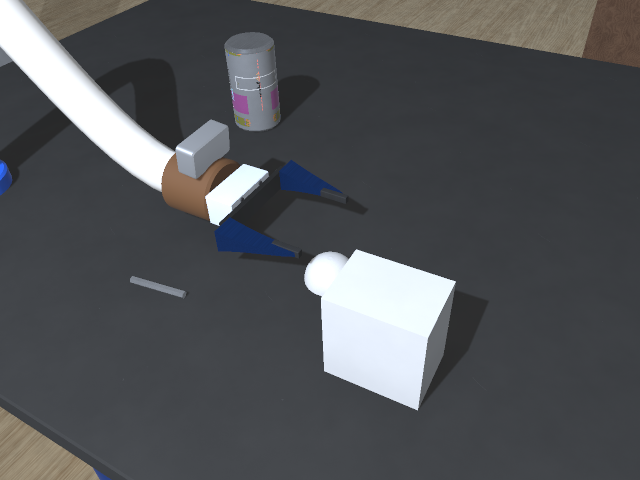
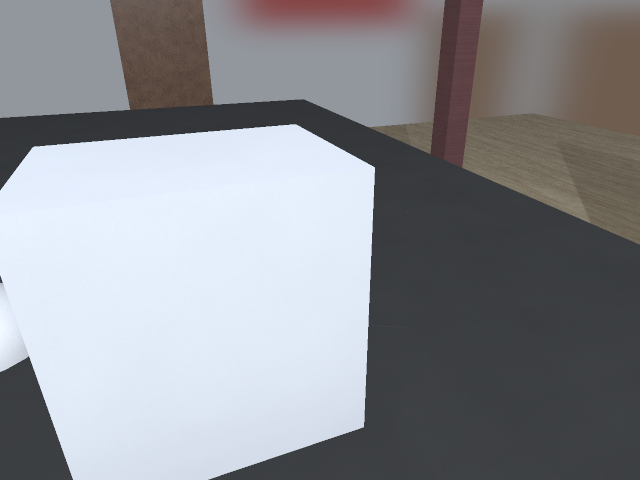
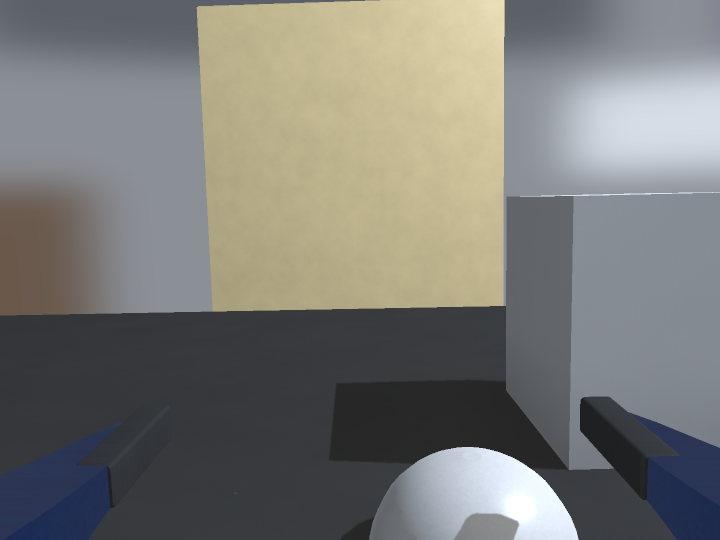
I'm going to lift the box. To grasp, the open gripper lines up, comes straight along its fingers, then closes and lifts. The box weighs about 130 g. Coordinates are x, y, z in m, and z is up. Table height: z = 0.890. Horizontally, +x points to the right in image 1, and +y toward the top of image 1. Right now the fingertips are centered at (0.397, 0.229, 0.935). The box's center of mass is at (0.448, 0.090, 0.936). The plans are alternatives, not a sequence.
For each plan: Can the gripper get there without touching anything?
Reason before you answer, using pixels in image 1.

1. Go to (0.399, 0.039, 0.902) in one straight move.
Path of the gripper's tip: (325, 225) to (329, 405)
Height above the table: 0.045 m to 0.012 m
After 0.051 m, the body of the gripper hits the table at (225, 252).
Answer: No

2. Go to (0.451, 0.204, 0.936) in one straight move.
Path of the gripper's tip: (325, 225) to (380, 239)
Height above the table: 0.045 m to 0.046 m
Nothing is in the way.
Answer: Yes
